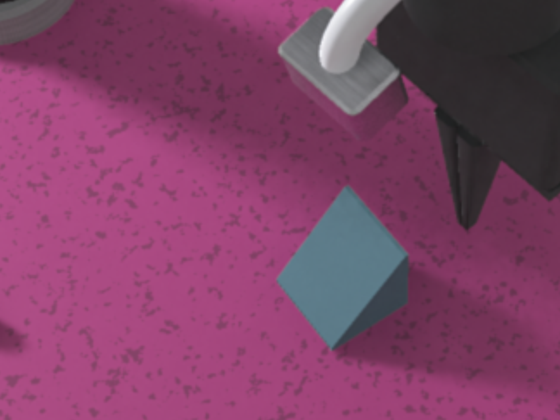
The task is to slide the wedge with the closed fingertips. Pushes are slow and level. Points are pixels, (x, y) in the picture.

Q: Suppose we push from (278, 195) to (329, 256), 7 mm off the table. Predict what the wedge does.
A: It slides along with almost no turn.
